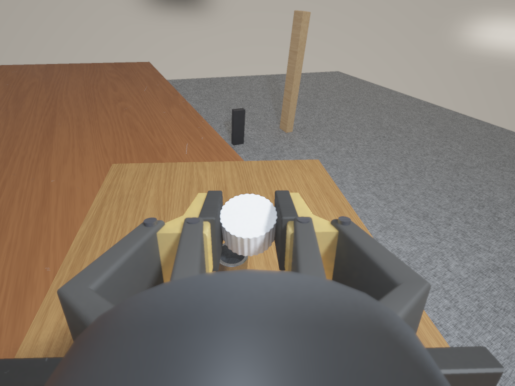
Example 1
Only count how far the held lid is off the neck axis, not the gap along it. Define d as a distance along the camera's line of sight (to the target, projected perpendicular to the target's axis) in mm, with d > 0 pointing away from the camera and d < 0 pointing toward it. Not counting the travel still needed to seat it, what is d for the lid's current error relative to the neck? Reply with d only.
-10

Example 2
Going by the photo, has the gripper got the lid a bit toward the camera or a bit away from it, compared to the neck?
A bit toward the camera, 10 mm.

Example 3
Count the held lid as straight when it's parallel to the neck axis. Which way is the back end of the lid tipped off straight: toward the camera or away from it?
The back end is tipped toward the camera.

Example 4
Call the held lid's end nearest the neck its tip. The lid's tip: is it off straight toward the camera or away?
Away, by 10°.

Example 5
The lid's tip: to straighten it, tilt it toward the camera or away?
Toward, by 10°.

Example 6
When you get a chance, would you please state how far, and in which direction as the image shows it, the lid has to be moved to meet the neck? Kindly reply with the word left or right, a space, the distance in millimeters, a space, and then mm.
left 8 mm

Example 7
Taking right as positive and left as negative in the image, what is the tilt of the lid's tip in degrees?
3°

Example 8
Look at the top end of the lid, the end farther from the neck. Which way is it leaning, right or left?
Left

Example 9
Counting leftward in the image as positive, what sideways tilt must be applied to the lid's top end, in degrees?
-3°
